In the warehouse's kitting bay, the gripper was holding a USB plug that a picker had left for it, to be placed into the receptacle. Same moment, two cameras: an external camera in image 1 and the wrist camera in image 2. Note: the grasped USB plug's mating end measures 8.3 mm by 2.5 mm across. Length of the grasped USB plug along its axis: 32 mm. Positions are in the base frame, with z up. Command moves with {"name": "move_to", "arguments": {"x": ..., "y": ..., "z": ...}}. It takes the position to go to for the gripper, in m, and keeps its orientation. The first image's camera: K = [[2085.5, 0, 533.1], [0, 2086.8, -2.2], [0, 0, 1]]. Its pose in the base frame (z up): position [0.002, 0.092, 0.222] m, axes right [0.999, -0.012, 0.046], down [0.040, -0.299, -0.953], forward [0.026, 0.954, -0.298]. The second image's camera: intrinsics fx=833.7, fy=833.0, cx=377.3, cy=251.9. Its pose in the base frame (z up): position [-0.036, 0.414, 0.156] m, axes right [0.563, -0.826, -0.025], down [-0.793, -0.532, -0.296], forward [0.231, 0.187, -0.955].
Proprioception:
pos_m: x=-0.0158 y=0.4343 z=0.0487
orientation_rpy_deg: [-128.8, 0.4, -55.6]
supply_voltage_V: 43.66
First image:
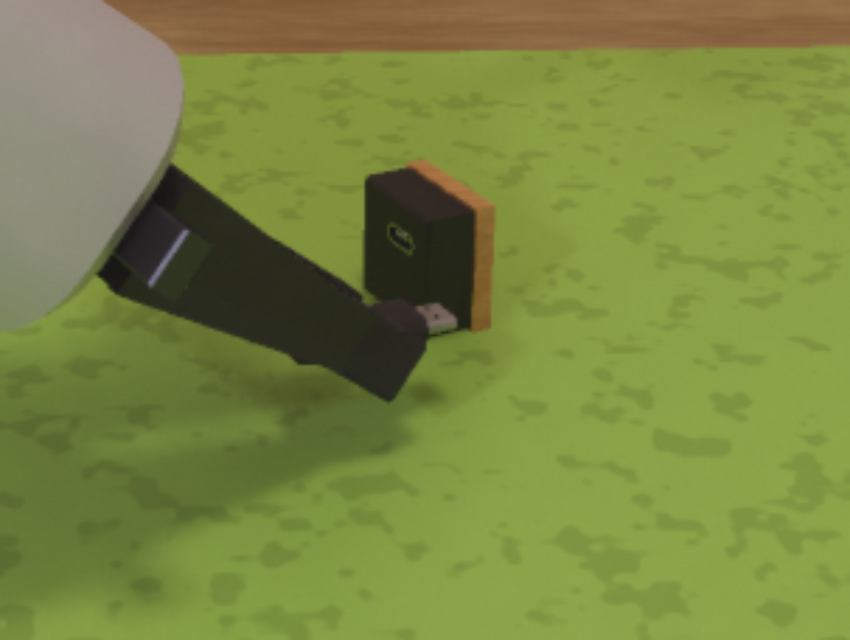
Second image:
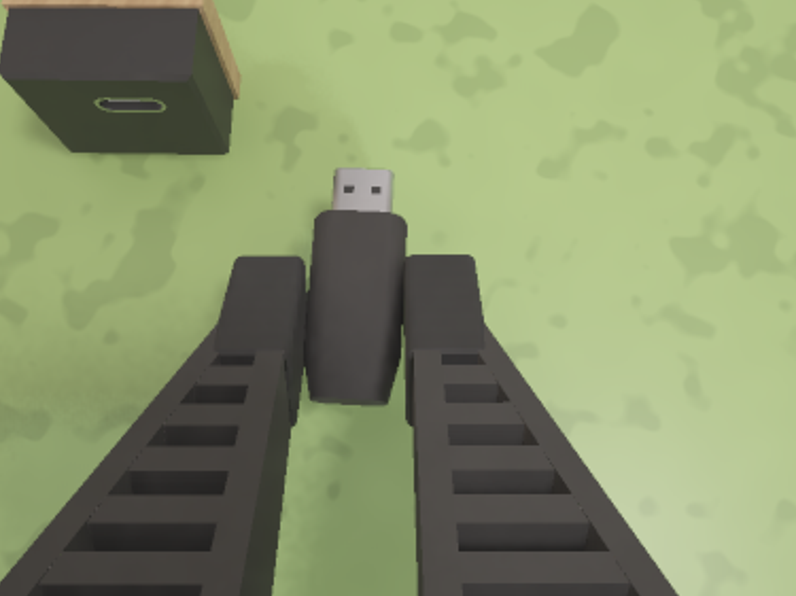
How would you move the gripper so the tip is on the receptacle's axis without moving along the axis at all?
{"name": "move_to", "arguments": {"x": -0.0339, "y": 0.4623, "z": 0.0491}}
